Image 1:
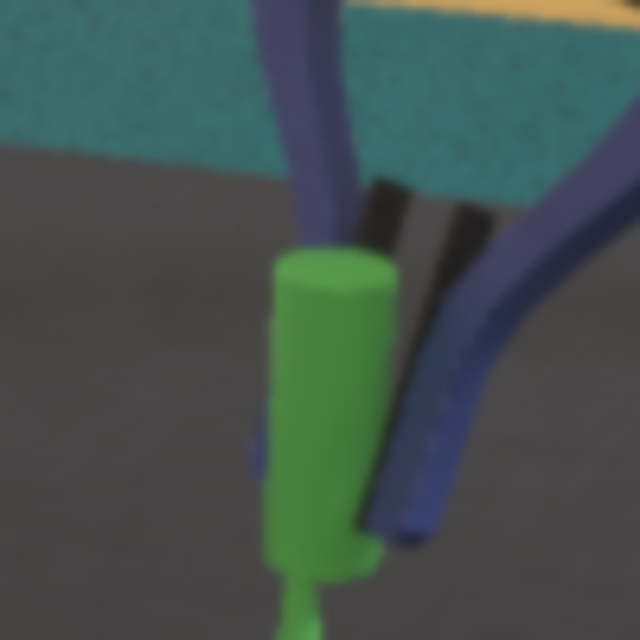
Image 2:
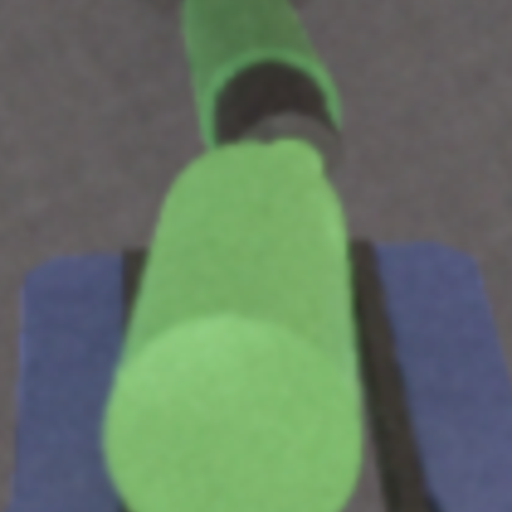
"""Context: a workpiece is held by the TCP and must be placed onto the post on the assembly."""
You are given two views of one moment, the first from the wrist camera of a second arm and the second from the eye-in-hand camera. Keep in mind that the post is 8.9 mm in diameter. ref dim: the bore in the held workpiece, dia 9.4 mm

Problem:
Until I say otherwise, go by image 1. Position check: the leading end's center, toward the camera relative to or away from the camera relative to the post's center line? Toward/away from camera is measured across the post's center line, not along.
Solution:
toward
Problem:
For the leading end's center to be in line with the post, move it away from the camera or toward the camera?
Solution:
away
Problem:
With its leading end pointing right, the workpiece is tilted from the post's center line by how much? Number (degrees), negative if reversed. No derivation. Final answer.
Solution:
-3
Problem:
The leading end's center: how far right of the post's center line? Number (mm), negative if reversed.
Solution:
2.2
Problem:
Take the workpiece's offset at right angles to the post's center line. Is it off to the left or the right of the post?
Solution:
right
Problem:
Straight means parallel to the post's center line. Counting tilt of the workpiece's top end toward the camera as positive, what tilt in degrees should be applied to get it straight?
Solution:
-5°
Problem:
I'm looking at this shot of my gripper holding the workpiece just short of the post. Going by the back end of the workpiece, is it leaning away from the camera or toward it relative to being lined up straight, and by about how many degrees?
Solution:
Toward the camera, 5°
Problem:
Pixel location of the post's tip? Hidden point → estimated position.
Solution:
(299, 567)
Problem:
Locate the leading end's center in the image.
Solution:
(321, 558)
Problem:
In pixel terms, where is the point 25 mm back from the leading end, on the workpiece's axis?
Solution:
(333, 319)
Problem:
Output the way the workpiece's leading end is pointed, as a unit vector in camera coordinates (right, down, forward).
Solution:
[-0.09, 0.90, 0.44]
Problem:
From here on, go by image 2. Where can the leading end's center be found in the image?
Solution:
(252, 230)
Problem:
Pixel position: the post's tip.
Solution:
(304, 214)
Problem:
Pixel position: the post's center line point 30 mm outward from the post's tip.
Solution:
(375, 421)
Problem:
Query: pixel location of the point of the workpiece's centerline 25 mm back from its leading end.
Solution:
(236, 394)
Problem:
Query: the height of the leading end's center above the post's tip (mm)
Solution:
2.0 mm
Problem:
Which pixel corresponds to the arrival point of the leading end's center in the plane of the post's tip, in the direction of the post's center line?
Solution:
(249, 220)
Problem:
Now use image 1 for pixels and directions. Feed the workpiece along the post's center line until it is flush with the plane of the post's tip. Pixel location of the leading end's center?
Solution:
(321, 577)
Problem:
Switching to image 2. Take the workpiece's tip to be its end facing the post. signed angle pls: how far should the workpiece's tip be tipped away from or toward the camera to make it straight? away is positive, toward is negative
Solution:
-2°
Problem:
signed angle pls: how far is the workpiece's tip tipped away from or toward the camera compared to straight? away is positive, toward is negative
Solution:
+2°
